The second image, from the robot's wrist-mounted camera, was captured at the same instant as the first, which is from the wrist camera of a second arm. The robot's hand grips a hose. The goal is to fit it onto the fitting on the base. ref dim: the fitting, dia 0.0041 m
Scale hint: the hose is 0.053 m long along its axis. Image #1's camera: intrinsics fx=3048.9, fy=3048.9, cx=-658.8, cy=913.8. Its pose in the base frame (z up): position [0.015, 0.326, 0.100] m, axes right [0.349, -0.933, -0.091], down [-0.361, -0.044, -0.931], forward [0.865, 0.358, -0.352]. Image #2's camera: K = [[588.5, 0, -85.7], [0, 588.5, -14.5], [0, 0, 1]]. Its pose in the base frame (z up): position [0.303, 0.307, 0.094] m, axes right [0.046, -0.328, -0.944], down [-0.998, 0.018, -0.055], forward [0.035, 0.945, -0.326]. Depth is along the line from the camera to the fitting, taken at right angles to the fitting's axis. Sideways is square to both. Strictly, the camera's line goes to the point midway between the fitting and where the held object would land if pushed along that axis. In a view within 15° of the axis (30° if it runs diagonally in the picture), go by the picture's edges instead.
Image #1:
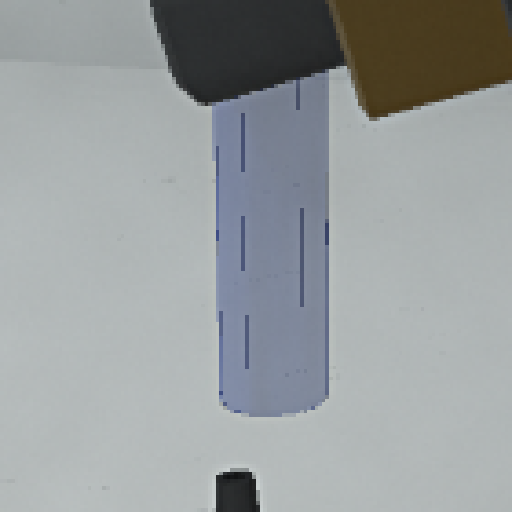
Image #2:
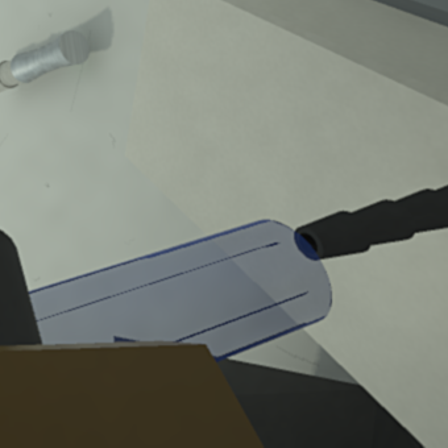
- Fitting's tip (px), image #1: (234, 477)
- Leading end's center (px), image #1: (274, 398)
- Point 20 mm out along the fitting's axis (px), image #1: (220, 250)
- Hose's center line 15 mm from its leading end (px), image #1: (272, 226)
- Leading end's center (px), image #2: (287, 268)
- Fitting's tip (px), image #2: (308, 243)
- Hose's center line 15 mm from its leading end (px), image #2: (153, 315)
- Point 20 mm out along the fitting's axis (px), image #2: (138, 290)
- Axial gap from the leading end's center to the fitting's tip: 6.6 mm
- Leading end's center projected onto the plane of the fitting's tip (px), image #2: (341, 253)
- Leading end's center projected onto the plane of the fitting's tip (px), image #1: (278, 472)

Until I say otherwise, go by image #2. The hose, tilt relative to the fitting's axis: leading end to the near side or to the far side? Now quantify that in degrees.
1.3° to the far side

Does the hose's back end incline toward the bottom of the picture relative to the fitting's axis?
Yes

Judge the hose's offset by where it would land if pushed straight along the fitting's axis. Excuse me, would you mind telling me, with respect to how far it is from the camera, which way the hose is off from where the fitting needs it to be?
Too near the camera

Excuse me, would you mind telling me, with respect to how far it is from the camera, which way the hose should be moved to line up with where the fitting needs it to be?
Farther from the camera
